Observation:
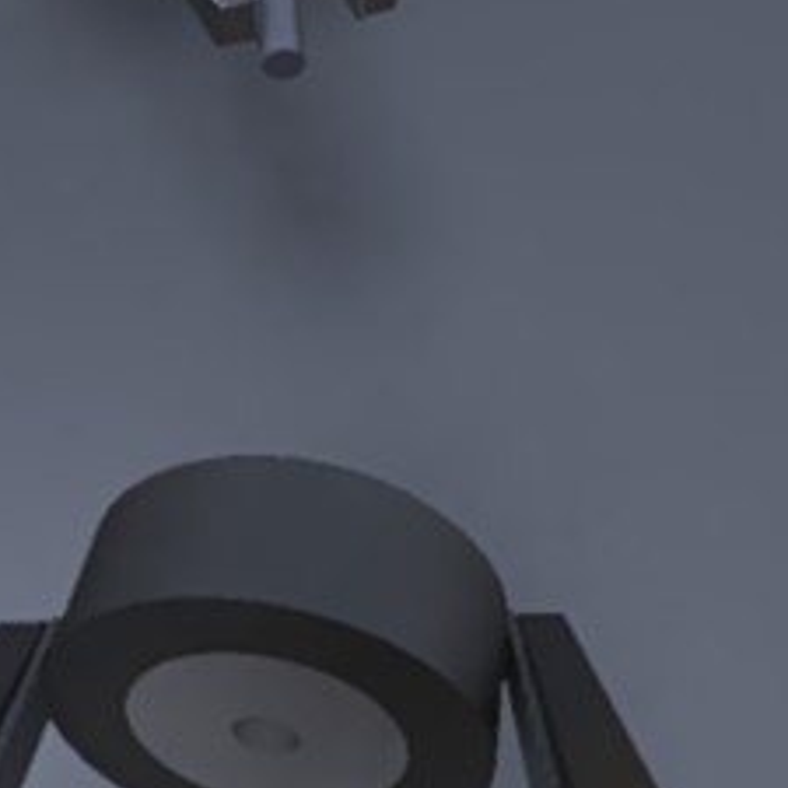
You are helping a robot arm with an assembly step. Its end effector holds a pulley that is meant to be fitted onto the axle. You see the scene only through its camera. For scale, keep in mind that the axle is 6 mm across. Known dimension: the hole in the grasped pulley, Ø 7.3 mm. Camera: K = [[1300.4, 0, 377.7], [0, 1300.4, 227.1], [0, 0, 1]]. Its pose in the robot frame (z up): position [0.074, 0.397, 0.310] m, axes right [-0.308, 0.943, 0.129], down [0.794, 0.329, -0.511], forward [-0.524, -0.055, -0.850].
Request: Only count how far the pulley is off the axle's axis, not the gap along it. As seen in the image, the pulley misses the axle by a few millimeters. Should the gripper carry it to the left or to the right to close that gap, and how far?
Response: To the right, 4.5 mm
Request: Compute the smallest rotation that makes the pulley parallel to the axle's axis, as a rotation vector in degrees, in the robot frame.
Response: [-7, 12, 17]
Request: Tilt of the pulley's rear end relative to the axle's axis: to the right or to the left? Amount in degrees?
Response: 15 deg left
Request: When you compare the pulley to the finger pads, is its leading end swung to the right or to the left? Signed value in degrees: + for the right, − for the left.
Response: 10
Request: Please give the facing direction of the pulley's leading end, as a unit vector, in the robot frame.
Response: [-0.95, -0.11, -0.31]
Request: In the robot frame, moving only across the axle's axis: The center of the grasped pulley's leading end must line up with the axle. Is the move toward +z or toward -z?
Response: +z
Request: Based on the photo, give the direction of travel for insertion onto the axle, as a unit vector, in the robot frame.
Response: [-0.91, -0.41, -0.09]
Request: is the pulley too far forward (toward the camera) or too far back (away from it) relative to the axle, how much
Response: too far back, 15.1 mm
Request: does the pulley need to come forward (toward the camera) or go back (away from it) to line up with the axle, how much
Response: forward, 15.1 mm
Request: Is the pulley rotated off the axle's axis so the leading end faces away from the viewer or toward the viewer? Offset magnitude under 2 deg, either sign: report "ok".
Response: Away
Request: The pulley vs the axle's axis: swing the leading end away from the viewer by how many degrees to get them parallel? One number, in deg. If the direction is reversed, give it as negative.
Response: -16
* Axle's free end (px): (283, 64)
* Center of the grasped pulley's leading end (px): (299, 590)
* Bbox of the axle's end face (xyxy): [261, 48, 306, 79]
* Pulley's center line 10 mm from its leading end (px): (281, 669)
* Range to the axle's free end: 17.4 cm
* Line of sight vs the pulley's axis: 56 deg
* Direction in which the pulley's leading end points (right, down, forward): [0.15, -0.63, 0.76]
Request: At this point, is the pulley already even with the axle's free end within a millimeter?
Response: No
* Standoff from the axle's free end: 65.8 mm
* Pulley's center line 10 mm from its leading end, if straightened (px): (307, 679)
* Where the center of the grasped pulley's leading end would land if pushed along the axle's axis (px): (257, 139)
